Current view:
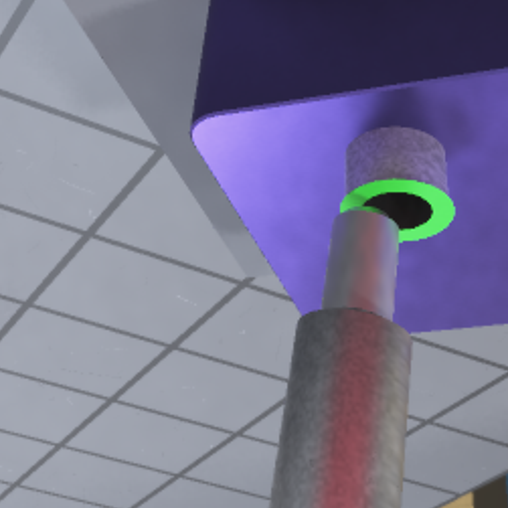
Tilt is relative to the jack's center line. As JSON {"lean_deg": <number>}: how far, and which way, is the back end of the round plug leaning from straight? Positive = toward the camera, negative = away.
{"lean_deg": -2}
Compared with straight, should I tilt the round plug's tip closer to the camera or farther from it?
Farther from the camera.
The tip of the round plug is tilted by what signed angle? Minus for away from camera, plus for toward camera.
+2°
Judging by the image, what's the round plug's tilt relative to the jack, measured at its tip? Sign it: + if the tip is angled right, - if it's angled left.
7°
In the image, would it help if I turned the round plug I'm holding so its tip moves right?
No
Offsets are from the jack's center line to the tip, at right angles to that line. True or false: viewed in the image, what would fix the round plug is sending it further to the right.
True
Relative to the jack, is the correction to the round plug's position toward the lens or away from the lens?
Away from the lens
